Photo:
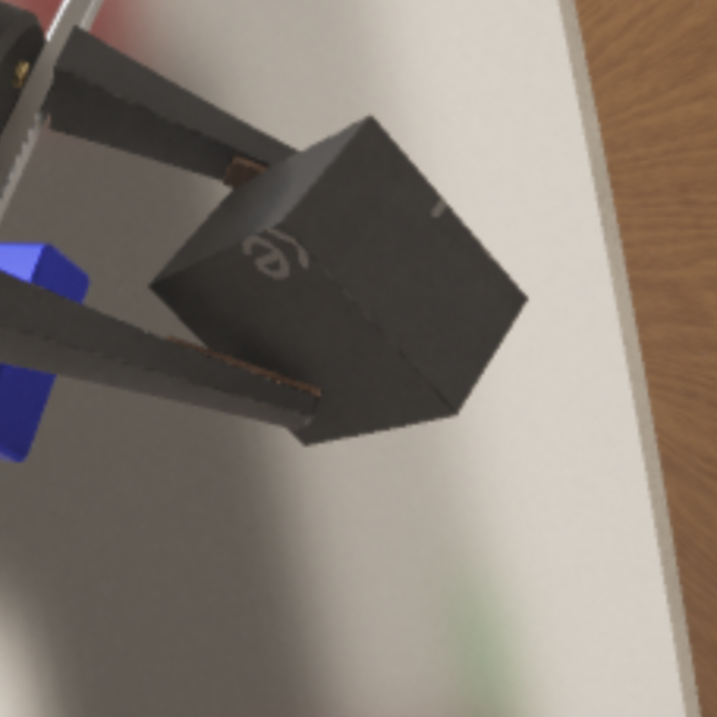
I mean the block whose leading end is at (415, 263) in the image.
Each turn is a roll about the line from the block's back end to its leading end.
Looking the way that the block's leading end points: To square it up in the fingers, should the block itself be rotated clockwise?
yes
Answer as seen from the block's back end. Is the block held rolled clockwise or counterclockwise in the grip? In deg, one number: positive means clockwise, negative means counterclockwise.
-19
